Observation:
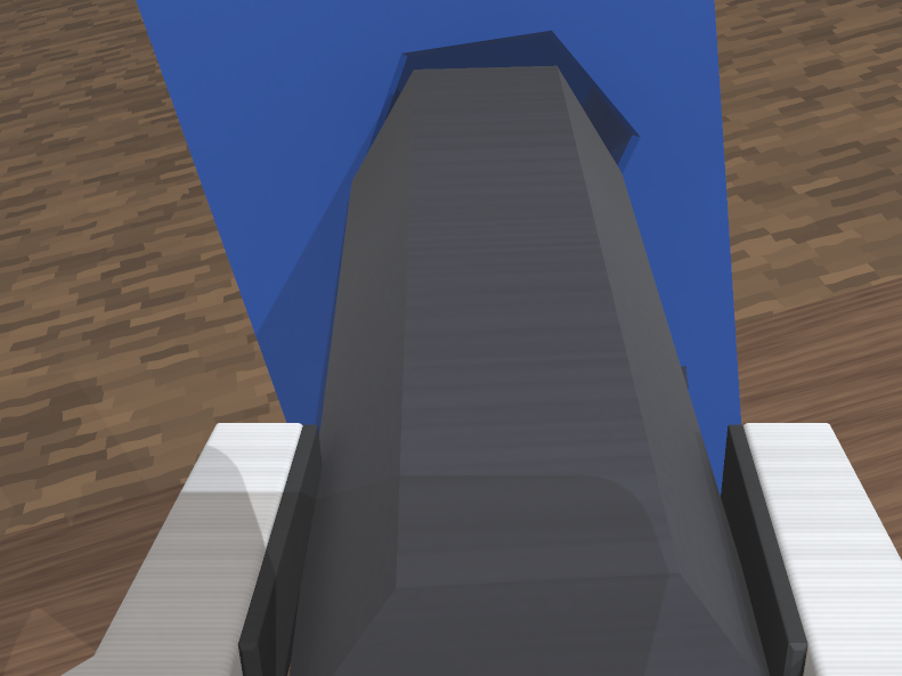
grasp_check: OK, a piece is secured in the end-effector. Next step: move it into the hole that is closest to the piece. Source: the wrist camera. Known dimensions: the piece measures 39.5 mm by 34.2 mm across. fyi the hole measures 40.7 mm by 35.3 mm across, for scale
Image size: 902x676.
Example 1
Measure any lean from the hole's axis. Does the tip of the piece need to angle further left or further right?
Further right
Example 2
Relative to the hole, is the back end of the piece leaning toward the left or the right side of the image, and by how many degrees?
Toward the right side, 3.0 degrees
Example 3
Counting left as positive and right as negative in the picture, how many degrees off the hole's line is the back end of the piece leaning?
-3.0°
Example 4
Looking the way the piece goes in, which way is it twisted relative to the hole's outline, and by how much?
Clockwise, 8.9°
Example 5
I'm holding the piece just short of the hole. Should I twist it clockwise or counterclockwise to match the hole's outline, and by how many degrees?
Counterclockwise, 8.9 degrees.
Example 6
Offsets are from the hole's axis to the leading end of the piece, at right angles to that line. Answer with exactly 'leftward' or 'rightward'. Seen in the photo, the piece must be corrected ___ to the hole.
rightward
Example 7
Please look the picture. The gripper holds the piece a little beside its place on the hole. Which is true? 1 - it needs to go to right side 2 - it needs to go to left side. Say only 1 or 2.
1
